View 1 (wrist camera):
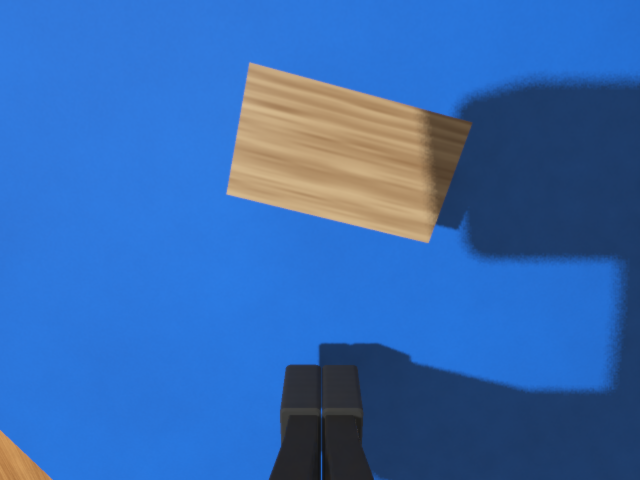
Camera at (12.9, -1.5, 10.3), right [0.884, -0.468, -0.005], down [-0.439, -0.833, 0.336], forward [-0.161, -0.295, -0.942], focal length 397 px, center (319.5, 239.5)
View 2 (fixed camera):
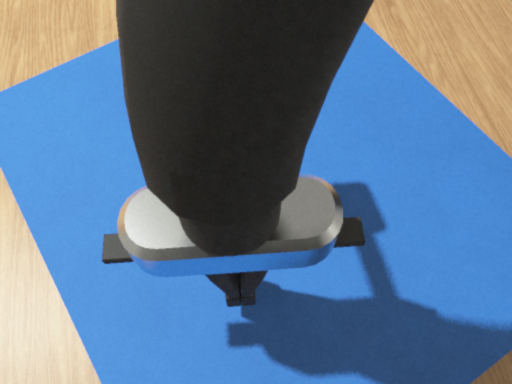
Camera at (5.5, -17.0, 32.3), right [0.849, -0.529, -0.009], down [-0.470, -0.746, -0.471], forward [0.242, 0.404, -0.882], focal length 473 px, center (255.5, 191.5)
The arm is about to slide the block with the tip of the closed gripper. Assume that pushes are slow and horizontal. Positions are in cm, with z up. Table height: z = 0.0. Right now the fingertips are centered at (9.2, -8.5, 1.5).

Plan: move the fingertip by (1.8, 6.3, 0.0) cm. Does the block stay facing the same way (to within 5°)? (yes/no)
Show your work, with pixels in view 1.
The push goes from (321, 400) to (260, 168).
In view 1, it goes mostly up.
The center of mass is at (342, 151).
The push's line passes left of the center of mass.
Pushing up, left of the center of mass, turns it clockwise.
Answer: no

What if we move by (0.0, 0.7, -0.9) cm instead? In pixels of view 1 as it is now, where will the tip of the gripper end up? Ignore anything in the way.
(310, 360)

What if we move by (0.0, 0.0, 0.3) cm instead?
(321, 408)

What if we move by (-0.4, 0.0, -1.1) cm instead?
(309, 379)
